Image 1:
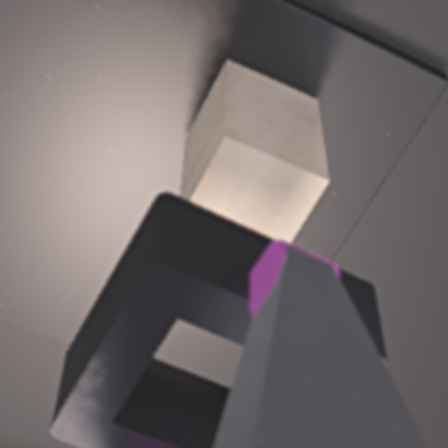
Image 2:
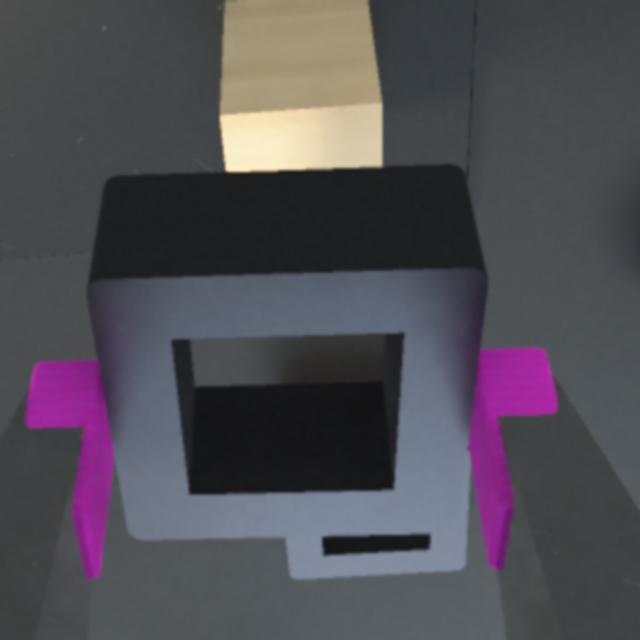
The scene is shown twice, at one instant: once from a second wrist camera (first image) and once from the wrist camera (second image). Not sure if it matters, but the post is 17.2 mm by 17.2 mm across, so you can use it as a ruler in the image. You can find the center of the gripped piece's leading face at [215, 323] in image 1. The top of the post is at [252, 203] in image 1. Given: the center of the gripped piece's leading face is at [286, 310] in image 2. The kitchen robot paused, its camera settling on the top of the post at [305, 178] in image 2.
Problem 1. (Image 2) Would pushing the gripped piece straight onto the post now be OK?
No. Twist the gripped piece 2.6 degrees counterclockwise, as seen from its tail end. Shift the gripped piece 2.3 mm right and 4.4 mm away from the camera. Then guide it straight on.
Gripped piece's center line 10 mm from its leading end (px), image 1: [214, 375]
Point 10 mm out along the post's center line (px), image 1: [252, 240]
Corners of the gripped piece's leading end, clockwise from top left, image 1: [160, 186], [380, 285], [261, 434], [62, 357]
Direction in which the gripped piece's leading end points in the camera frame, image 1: [0.00, -0.62, 0.78]
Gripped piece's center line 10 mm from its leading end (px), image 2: [288, 384]
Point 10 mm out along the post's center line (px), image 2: [307, 231]
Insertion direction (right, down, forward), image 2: [0.01, -0.72, 0.70]
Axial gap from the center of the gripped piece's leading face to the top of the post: 28.3 mm
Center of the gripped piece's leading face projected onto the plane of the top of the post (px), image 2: [282, 145]
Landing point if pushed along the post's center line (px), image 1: [219, 203]

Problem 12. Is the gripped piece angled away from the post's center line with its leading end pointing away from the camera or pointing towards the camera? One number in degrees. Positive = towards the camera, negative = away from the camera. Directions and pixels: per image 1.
0.0
